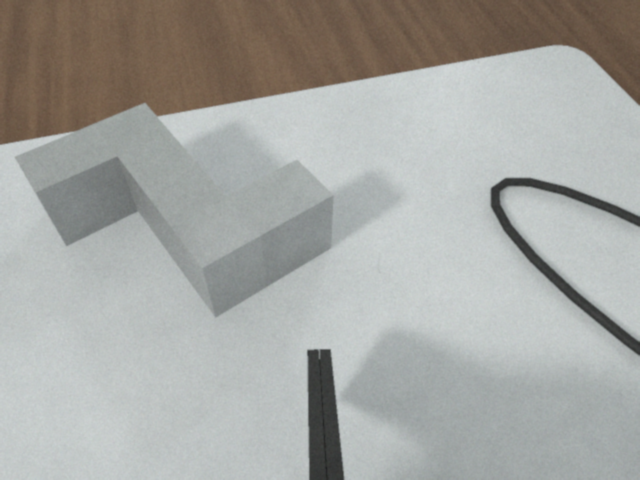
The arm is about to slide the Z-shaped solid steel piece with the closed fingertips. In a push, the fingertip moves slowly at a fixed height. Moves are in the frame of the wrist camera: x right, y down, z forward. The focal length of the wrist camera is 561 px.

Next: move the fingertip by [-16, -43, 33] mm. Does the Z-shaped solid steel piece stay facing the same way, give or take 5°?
No
